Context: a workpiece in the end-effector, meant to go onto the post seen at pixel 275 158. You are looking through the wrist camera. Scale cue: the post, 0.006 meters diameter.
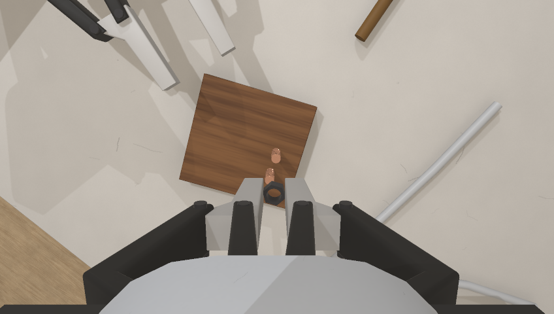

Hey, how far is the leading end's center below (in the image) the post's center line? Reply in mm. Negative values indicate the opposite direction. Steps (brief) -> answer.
Leading end at x=274, y=190, post at x=275, y=158
Gap along the axis ≈ 44.5 mm
Pushed straight on, it lands at x=275, y=167
Its miss has a component of 9.1 px down in the image
Scale that way ≈ 1.57 px/mm
Offset = 9.1 / 1.57 = 5.8 mm
Final answer: 5.8
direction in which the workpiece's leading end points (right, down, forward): [0.06, -0.34, 0.94]
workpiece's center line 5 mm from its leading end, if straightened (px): x=274, y=194
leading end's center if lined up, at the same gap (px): x=275, y=179
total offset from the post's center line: 5.8 mm
